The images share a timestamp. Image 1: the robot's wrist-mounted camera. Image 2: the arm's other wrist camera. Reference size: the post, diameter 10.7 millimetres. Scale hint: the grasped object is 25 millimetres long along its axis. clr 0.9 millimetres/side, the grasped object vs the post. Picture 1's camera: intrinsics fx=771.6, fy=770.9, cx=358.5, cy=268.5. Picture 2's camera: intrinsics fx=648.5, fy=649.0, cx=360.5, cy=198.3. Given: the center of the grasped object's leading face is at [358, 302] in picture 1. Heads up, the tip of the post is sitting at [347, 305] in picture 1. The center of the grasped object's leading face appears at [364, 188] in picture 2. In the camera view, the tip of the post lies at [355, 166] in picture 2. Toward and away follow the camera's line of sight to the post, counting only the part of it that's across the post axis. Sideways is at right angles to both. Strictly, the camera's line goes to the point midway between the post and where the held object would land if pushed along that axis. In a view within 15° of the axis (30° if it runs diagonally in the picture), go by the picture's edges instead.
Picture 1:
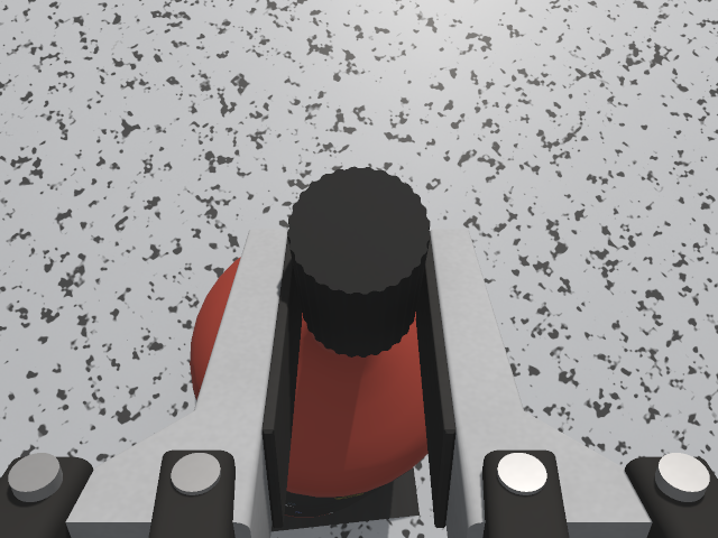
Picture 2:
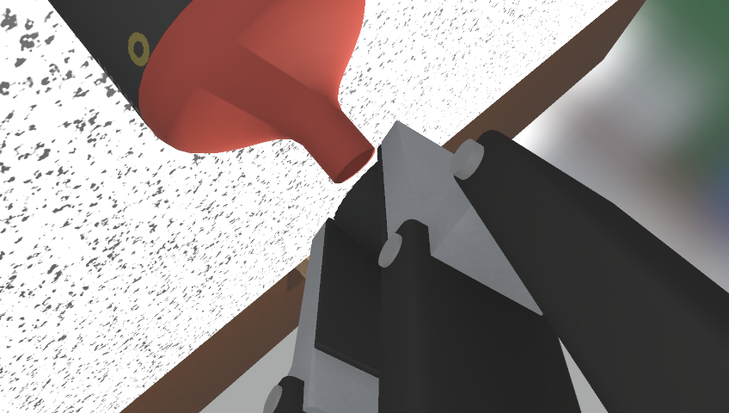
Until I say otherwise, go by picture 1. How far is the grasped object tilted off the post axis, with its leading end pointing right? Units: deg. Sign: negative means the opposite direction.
8.1
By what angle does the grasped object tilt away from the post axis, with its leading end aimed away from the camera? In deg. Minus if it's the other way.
-0.5
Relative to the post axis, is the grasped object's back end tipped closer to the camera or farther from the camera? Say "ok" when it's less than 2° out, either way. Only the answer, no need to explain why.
ok
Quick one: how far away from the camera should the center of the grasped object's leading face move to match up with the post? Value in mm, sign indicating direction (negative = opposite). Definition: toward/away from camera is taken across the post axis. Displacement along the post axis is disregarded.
0
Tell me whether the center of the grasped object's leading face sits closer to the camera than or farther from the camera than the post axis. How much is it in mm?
0 mm
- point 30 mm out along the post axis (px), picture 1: [375, 231]
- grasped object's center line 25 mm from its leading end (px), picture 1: [358, 228]
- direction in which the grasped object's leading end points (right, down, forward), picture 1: [0.00, 0.41, 0.91]
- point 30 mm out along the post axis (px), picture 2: [455, 282]
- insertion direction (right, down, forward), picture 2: [-0.64, -0.74, 0.20]
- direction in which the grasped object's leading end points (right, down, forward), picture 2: [-0.74, -0.65, 0.20]
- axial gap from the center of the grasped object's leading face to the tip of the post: 5 mm
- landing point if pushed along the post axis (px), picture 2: [349, 171]
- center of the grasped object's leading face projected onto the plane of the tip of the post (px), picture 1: [355, 311]
